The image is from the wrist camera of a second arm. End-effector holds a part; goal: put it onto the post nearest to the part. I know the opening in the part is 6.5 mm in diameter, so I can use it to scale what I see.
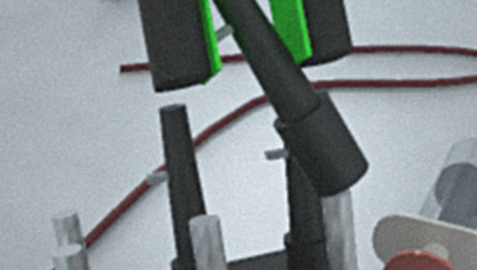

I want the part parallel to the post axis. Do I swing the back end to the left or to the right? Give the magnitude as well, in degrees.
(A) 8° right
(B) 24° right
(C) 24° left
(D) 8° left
B

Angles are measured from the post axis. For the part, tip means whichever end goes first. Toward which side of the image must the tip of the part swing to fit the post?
Left

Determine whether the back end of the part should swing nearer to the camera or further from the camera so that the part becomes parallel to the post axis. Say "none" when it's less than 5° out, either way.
Further

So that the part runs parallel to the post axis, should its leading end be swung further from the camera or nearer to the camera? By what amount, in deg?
7° nearer
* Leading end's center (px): (342, 179)
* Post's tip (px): (336, 192)
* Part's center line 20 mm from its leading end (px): (292, 96)
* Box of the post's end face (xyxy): [321, 187, 351, 197]
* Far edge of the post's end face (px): (336, 188)
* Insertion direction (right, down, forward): [0.07, 0.90, 0.43]
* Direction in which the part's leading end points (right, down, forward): [0.46, 0.73, 0.51]
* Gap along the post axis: 2.6 mm
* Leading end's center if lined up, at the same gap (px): (335, 180)
